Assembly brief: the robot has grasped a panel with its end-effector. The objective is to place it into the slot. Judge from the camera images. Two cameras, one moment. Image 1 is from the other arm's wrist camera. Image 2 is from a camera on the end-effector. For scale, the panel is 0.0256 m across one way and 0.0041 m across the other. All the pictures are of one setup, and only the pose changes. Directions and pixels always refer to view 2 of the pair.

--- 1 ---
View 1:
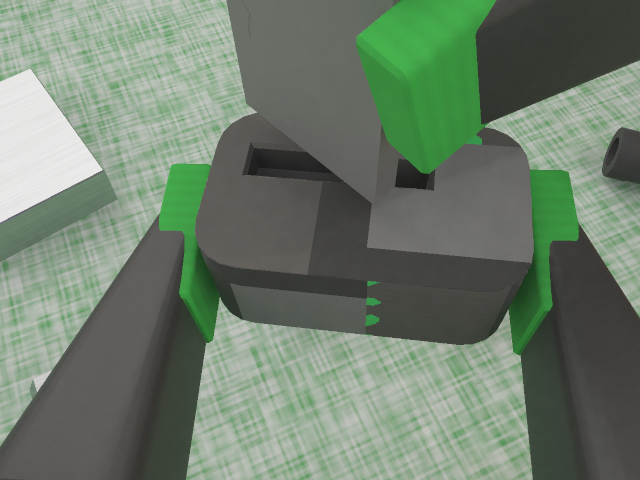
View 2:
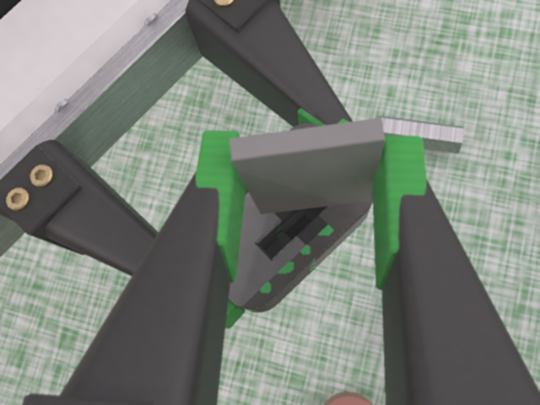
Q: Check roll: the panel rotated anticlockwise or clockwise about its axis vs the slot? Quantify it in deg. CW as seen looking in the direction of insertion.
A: Clockwise, 37°
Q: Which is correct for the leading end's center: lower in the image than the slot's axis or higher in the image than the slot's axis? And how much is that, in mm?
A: Higher, 2 mm
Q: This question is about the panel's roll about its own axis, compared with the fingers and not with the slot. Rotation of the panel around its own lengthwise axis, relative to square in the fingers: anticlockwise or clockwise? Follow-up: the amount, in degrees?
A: Anticlockwise, 9°
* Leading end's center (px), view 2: (313, 199)
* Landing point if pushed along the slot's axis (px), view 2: (313, 204)
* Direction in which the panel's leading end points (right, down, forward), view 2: [0.12, 0.26, 0.96]

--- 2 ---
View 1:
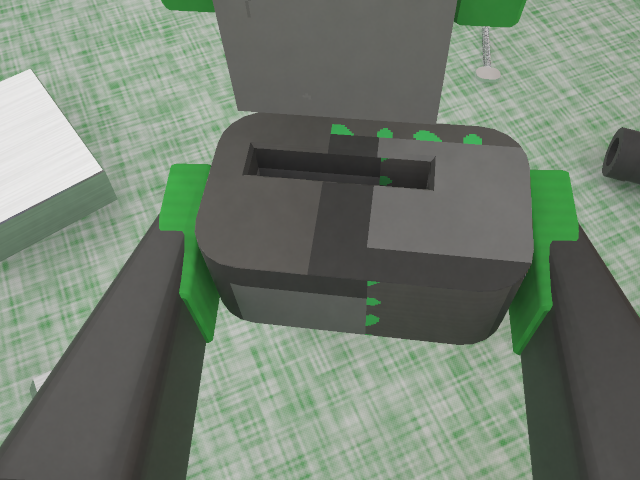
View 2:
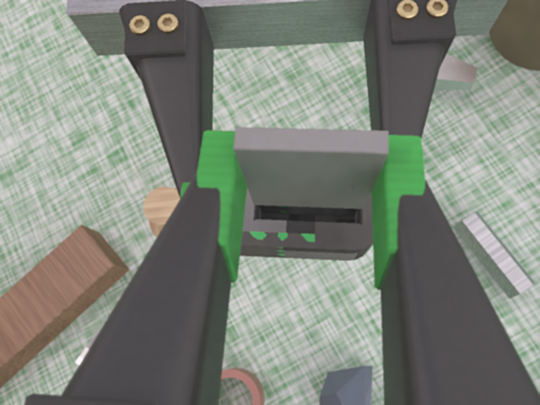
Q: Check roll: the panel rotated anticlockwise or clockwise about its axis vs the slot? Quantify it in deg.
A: 0°
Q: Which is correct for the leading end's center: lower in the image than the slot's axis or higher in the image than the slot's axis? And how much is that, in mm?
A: 0 mm
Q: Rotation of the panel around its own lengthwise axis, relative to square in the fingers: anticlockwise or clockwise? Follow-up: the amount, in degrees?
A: 0°
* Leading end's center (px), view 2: (308, 198)
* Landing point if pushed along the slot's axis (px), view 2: (307, 211)
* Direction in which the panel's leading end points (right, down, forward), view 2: [0.06, 0.25, 0.97]

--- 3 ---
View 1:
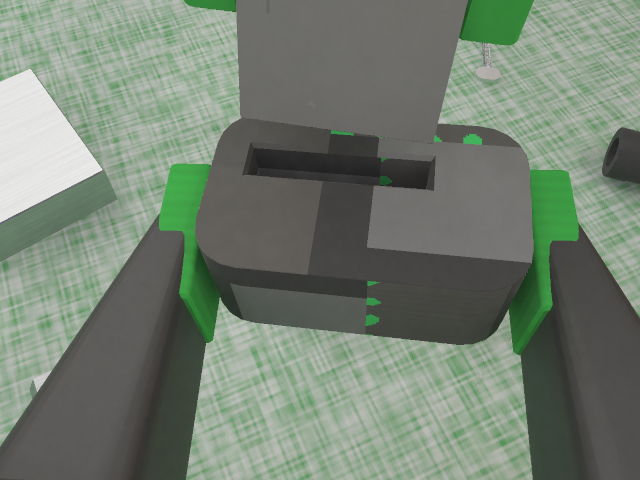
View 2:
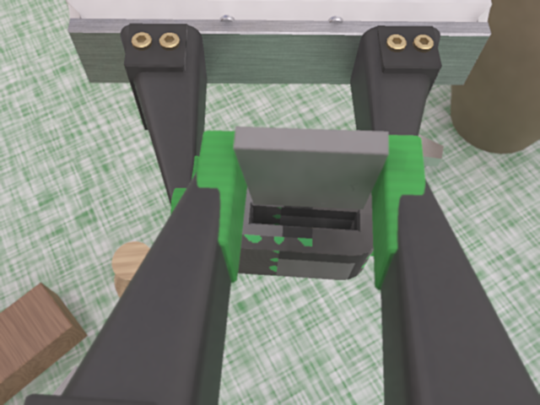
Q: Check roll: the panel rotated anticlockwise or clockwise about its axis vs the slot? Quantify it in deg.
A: Clockwise, 1°
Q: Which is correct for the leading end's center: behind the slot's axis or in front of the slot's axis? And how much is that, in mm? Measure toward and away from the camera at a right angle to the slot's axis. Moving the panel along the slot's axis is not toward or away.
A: 0 mm
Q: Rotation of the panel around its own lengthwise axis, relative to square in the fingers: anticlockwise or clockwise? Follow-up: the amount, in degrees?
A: Clockwise, 1°
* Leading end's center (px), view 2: (308, 198)
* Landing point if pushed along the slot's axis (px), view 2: (304, 216)
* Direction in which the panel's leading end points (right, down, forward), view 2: [0.06, 0.25, 0.97]

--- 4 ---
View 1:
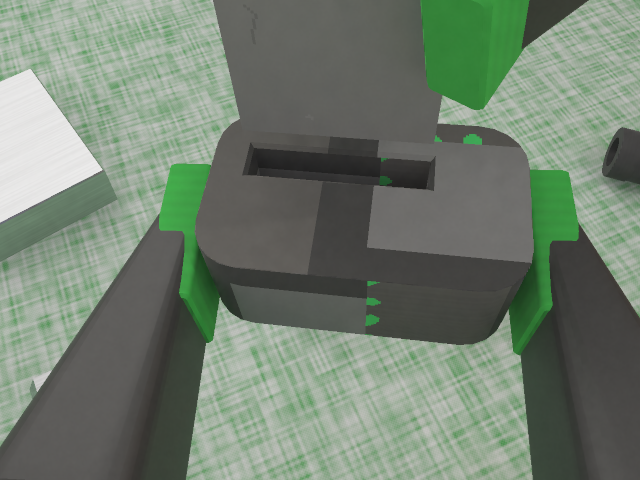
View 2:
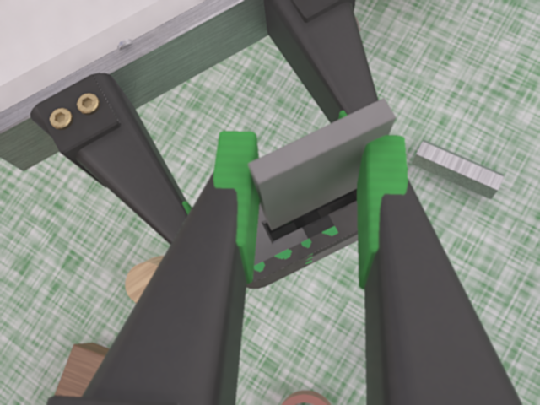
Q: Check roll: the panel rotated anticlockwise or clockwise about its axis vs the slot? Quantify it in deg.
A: 0°
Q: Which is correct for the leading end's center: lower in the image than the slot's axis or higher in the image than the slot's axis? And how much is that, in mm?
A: 0 mm
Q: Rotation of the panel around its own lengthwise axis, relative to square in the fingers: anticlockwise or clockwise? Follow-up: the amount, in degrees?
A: Anticlockwise, 29°
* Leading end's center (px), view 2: (316, 199)
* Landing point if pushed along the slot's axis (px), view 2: (315, 208)
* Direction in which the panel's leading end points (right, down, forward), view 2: [0.06, 0.25, 0.97]

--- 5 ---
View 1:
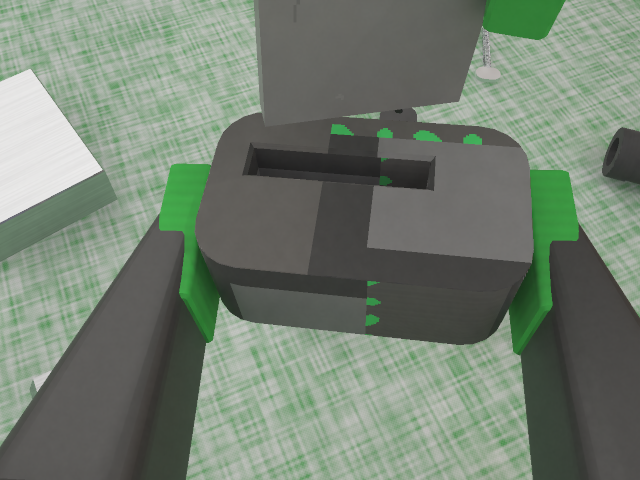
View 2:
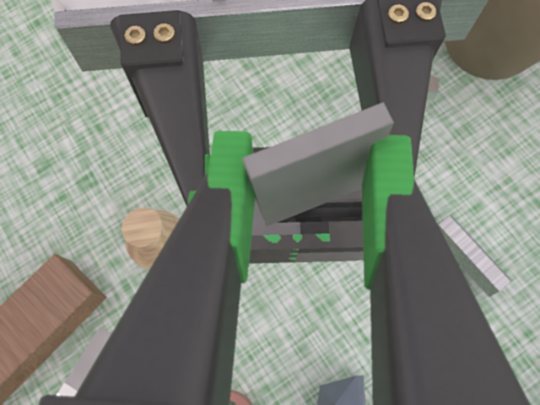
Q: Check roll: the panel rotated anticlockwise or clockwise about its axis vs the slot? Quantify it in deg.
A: Anticlockwise, 20°
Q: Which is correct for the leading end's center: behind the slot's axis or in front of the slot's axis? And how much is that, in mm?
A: In front, 2 mm
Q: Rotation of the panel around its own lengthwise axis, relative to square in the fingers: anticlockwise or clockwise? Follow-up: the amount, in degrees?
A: Anticlockwise, 25°
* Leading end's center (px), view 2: (313, 198)
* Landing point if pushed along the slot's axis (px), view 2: (308, 213)
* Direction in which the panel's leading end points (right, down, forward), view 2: [0.06, 0.25, 0.97]

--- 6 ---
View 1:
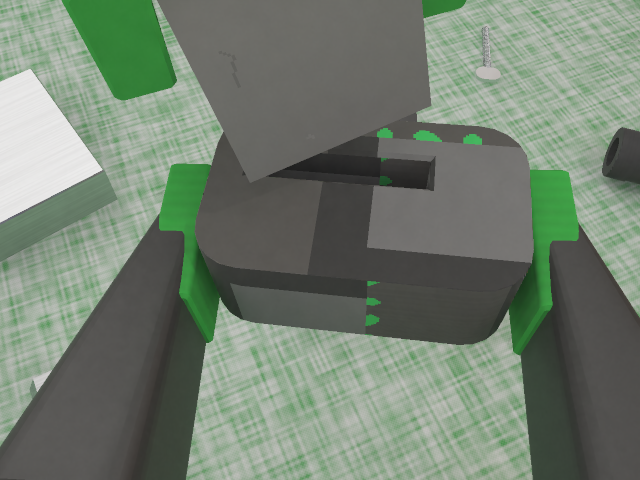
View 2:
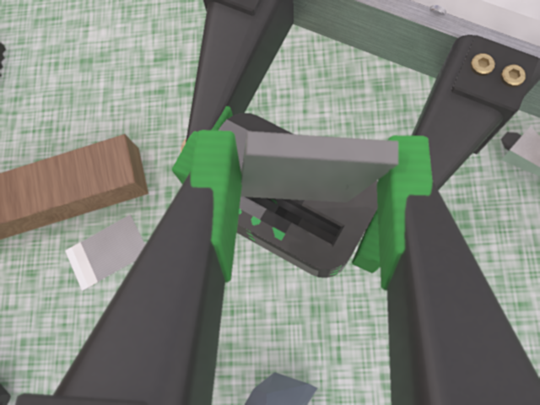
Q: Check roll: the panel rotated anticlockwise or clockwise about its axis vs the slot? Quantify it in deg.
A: Anticlockwise, 28°
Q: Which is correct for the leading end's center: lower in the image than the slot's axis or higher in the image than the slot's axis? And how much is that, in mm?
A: Higher, 2 mm
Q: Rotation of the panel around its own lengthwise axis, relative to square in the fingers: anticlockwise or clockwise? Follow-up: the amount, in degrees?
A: 0°
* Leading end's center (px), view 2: (293, 191)
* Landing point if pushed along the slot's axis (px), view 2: (294, 201)
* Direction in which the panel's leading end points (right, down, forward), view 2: [-0.08, 0.17, 0.98]
